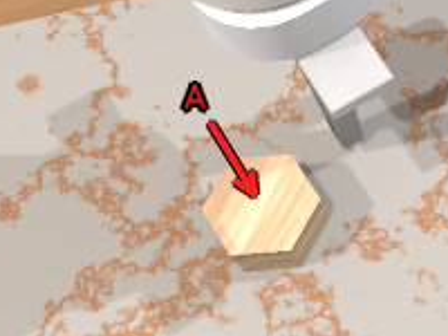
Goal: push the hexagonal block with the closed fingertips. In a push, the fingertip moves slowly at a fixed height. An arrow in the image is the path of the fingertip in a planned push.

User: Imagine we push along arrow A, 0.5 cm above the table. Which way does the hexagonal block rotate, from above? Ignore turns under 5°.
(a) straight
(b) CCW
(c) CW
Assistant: a
